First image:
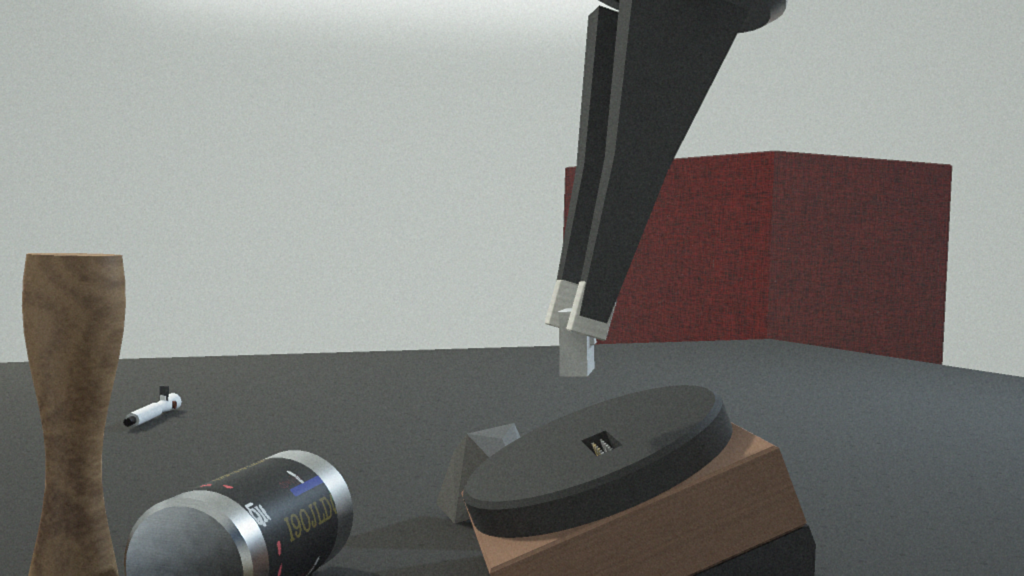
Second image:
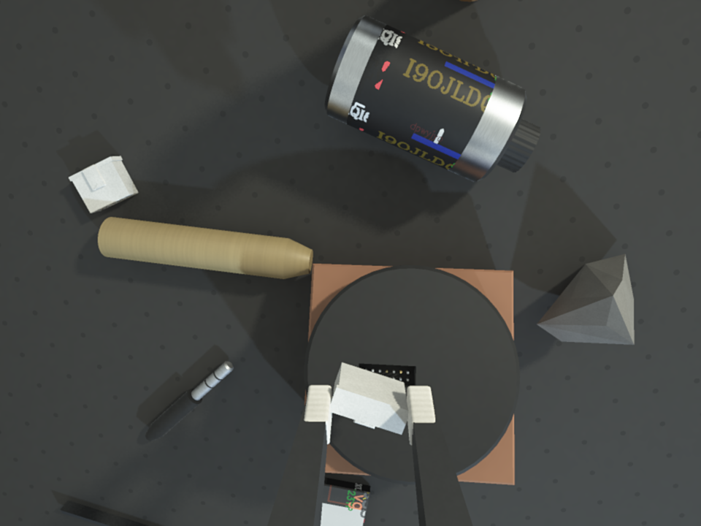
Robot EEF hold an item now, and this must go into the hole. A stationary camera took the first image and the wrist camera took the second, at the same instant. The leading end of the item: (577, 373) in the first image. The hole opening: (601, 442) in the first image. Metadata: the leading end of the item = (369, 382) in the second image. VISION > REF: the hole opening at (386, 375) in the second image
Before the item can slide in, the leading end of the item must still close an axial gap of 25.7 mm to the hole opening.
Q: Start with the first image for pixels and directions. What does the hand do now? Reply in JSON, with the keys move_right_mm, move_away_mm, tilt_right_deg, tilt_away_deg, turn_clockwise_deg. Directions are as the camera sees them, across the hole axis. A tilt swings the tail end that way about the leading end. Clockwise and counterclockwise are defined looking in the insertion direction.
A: {"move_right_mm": -1.1, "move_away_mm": 6.9, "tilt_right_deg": -21, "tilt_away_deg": -5, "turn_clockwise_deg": -17}
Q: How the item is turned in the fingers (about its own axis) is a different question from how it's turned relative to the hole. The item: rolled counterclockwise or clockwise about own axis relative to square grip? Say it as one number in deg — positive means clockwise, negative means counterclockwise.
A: 19
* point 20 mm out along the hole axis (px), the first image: (579, 386)
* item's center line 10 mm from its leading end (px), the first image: (577, 341)
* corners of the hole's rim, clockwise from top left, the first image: (580, 440), (605, 430), (622, 445), (596, 456)
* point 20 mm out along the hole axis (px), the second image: (387, 380)
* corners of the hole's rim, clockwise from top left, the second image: (358, 363), (416, 366), (415, 388), (357, 385)
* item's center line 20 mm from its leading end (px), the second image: (369, 411)
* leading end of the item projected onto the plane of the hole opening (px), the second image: (370, 375)
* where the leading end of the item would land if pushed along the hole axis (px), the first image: (606, 447)
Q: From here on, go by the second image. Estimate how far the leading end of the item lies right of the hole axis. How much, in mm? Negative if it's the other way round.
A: -7.0
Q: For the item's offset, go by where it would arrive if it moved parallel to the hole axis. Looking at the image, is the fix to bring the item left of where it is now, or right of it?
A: The fix is to bring it right.
